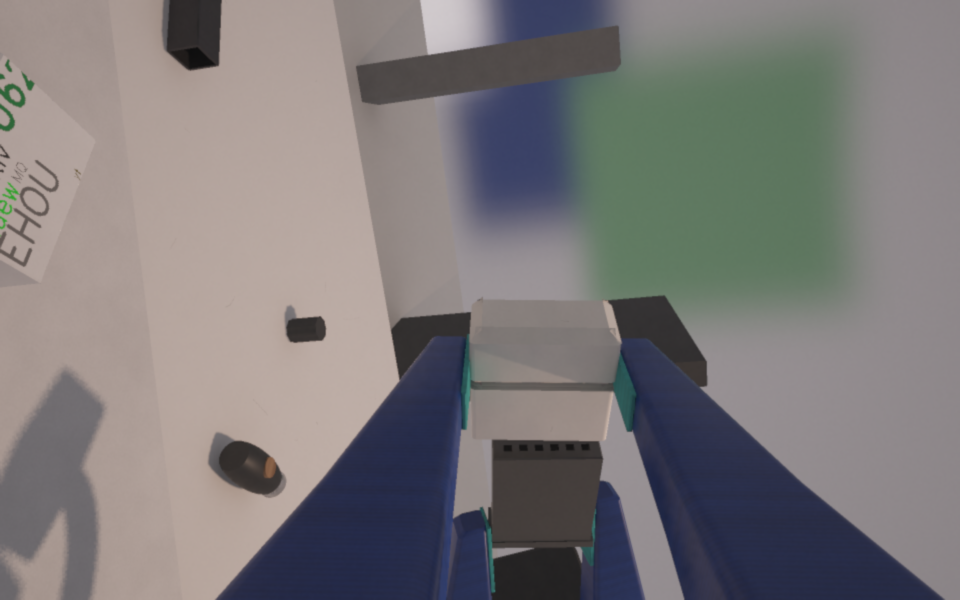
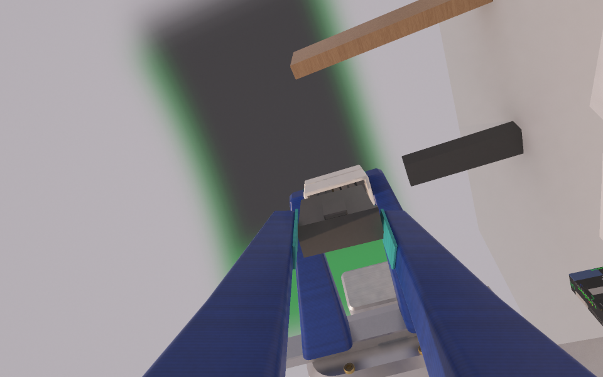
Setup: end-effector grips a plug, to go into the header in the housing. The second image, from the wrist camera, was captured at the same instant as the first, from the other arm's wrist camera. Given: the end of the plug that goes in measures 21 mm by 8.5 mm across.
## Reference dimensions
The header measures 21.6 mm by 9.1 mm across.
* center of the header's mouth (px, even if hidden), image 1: [537, 418]
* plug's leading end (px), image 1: [545, 441]
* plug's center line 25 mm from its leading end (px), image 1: [539, 520]
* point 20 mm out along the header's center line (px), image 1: [532, 487]
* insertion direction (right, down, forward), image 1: [0.00, -0.82, -0.57]
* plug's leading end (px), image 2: [334, 203]
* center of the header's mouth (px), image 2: [339, 199]
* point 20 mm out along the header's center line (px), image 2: [344, 216]
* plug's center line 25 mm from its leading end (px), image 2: [339, 228]
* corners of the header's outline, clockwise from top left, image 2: [307, 196], [365, 179], [371, 202], [314, 219]
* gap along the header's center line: 7.6 mm
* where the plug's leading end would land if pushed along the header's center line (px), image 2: [332, 198]
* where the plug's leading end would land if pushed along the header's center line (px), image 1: [548, 413]
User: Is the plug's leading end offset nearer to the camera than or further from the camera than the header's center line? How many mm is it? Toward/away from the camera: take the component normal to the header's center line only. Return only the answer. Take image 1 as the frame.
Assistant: further, 1.5 mm
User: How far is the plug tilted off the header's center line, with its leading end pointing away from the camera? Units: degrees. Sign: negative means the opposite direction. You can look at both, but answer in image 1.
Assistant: 0
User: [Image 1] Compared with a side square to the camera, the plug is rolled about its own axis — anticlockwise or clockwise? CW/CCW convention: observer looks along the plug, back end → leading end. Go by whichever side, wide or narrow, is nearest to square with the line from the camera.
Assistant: clockwise
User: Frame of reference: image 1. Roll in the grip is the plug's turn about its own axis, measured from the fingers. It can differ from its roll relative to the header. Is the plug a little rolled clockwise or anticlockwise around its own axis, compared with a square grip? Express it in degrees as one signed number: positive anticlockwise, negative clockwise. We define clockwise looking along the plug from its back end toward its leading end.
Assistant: 14
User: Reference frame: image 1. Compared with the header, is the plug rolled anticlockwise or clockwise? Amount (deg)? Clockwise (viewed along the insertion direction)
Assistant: clockwise, 2 deg
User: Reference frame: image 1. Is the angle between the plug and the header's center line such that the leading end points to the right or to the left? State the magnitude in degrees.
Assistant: 0 deg
